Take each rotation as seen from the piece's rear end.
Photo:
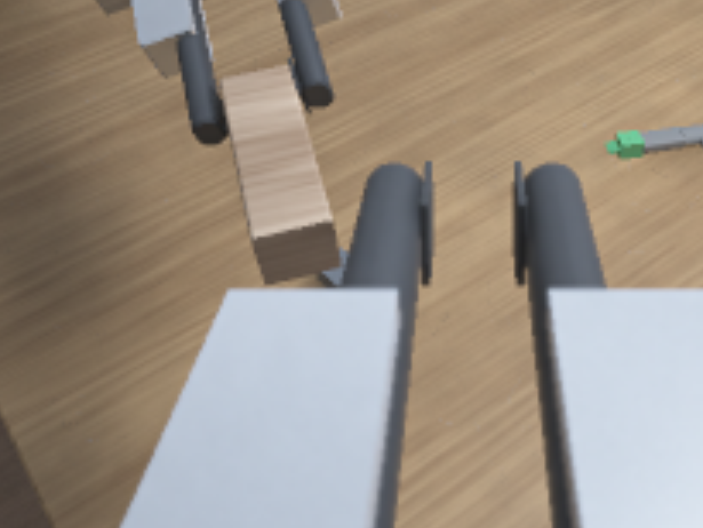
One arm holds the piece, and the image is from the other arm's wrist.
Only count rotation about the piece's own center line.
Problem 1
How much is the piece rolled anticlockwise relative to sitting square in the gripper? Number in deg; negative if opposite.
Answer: 11
